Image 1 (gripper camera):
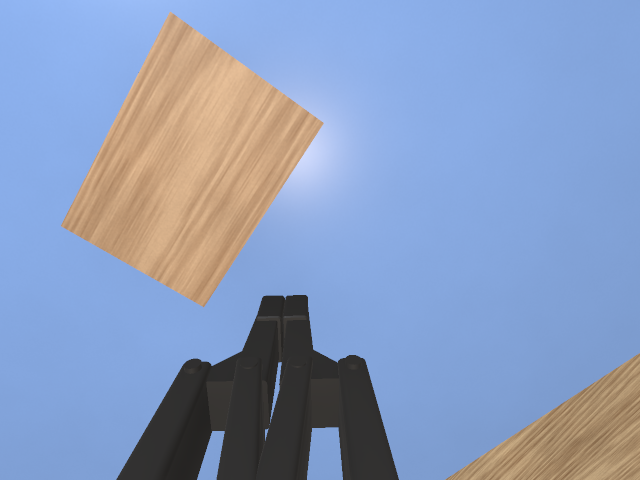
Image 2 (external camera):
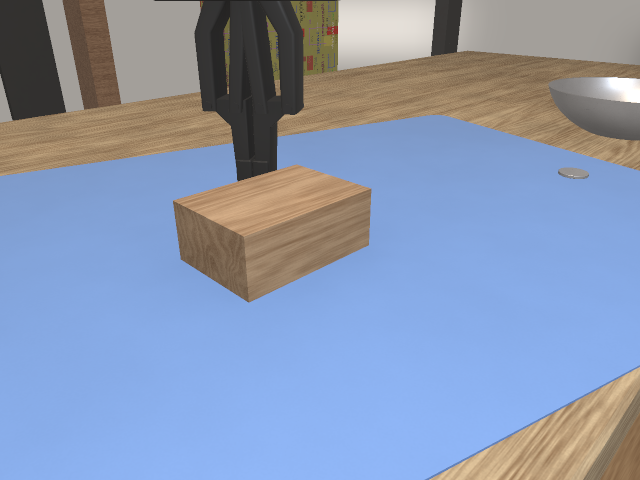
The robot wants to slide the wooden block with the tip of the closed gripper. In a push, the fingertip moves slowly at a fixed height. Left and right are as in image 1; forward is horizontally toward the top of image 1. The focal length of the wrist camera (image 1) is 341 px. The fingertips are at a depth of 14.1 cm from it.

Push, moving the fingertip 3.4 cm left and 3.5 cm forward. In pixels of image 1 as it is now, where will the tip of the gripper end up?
[192, 233]

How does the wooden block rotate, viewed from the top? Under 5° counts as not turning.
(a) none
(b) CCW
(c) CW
c

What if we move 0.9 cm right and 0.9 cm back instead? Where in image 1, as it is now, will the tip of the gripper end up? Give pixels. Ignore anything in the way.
[307, 335]

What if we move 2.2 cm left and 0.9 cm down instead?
[235, 306]
